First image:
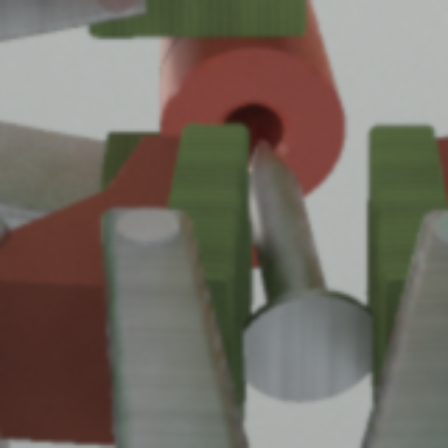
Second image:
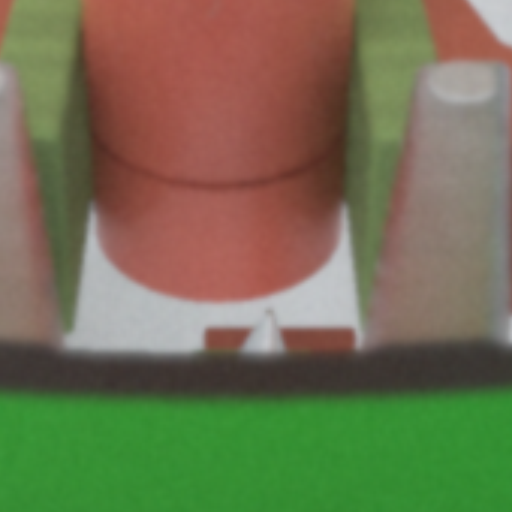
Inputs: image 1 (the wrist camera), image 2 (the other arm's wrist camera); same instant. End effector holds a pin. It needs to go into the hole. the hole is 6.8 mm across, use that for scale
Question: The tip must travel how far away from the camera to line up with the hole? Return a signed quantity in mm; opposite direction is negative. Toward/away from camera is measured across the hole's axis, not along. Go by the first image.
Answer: +4.3
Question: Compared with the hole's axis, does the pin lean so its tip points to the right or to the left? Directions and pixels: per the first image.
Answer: left
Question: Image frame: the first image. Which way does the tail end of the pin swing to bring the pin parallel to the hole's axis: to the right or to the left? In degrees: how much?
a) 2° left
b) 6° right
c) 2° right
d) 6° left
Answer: a
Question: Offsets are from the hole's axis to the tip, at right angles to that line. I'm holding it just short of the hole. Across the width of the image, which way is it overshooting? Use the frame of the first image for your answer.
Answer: To the right.
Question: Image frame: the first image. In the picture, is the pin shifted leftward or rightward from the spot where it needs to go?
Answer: It's shifted rightward.
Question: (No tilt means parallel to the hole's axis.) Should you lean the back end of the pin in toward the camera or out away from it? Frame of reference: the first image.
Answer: toward
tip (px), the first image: (261, 143)
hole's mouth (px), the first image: (253, 134)
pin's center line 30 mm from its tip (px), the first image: (306, 339)
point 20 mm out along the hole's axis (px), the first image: (268, 230)
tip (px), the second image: (269, 312)
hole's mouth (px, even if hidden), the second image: (218, 226)
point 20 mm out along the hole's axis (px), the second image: (219, 390)
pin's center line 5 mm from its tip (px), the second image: (263, 349)
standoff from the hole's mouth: 10.1 mm
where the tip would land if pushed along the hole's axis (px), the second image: (271, 224)
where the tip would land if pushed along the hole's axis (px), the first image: (254, 99)
